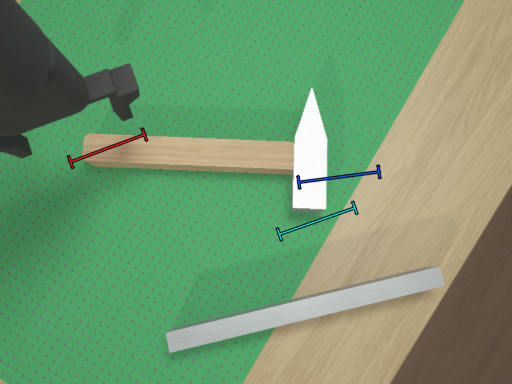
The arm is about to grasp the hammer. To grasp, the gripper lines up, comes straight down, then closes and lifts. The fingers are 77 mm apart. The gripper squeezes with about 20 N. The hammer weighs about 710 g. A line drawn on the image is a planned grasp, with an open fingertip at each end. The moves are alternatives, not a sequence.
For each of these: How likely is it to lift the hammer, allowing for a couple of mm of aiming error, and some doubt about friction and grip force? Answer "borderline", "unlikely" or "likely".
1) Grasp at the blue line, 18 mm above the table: unlikely
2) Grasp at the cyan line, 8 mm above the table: unlikely
